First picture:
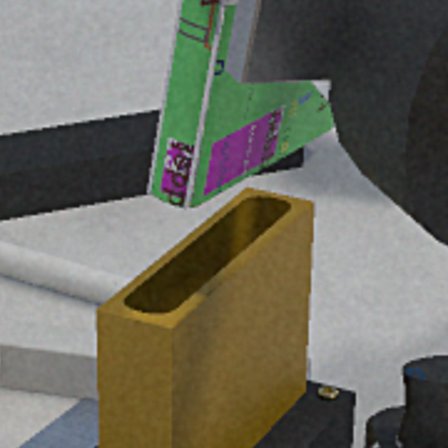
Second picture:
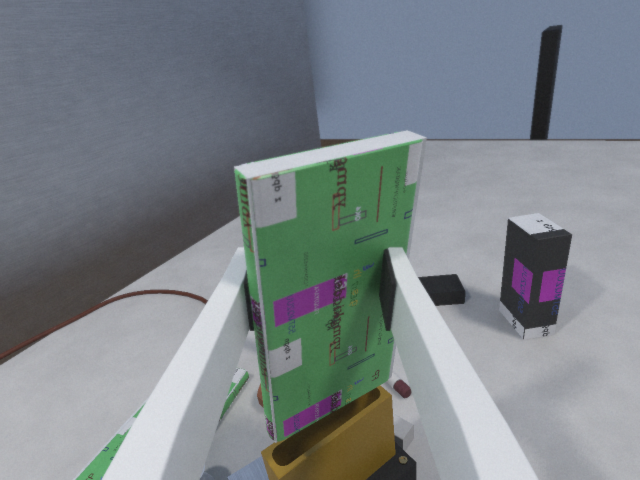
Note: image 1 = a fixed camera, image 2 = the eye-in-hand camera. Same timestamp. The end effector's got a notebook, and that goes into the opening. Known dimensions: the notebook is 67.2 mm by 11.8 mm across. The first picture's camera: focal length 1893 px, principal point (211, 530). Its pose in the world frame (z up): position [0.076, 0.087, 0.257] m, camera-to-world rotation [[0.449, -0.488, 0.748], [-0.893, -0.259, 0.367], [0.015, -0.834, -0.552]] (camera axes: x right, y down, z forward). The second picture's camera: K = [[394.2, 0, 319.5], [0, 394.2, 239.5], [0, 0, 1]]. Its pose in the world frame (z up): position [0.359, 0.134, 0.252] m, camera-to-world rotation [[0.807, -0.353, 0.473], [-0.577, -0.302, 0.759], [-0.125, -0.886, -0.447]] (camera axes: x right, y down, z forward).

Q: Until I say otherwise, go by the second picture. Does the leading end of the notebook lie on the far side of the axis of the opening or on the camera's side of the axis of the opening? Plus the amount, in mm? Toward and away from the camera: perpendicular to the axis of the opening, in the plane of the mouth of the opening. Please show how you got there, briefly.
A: The second picture: leading end at (331, 400), opening at (329, 421)
The first picture: leading end at (245, 157), opening at (211, 251)
Let g be the gap along the axis, d the offset away from the second picture's camera, and s the offset to the right in the second picture
s ≈ 2.8 mm
In the second picture it looks 8.9 mm out along the axis: 0.63 g + 0.78 d - 0.01 s = 8.9
In the first picture it looks 20.2 mm out along the axis: 0.9 g + 0.35 d + 0.24 s = 20.2
Solving: g = 25.1 mm, d = -8.9 mm
Answer: 8.9 mm to the camera's side

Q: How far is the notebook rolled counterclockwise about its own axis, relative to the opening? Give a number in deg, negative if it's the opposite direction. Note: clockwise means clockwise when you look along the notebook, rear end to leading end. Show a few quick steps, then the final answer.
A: Across its leading end, its midline runs from (269, 434) to (384, 370)
Matched to the opening, that would run from (271, 439) to (381, 367)
So it's rolled about 4° clockwise
Answer: -4

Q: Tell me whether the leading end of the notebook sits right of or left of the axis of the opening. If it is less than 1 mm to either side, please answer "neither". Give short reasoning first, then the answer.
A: Leading end at (331, 400), opening at (329, 421)
Gap along the axis ≈ 24.8 mm
Pushed straight in, it lands at (336, 434)
Its miss has a component of 5.3 px right
Scale that way ≈ 1.92 px/mm
Offset = 5.3 / 1.92 = 2.8 mm
Answer: Right

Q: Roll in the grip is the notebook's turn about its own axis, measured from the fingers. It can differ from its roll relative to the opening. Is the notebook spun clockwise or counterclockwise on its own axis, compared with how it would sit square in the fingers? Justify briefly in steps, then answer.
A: Across its leading end, its midline runs from (269, 434) to (384, 370)
Square in the fingers, that would run from (262, 400) to (400, 400)
So it's rolled about 32° counterclockwise
Answer: Counterclockwise

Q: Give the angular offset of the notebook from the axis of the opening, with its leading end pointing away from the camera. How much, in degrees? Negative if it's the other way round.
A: 6

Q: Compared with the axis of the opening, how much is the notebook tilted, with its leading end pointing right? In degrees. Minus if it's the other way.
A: -6

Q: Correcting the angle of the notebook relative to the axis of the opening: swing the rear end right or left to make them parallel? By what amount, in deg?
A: 6° left

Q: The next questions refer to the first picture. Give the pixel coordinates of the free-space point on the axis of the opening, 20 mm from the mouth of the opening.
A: (213, 168)

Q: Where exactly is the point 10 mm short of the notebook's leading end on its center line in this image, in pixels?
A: (254, 114)

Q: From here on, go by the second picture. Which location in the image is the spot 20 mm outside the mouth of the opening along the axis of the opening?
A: (325, 394)

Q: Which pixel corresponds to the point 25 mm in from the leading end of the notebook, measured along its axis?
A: (332, 365)

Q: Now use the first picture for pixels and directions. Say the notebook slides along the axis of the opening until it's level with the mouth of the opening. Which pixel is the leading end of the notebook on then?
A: (242, 262)
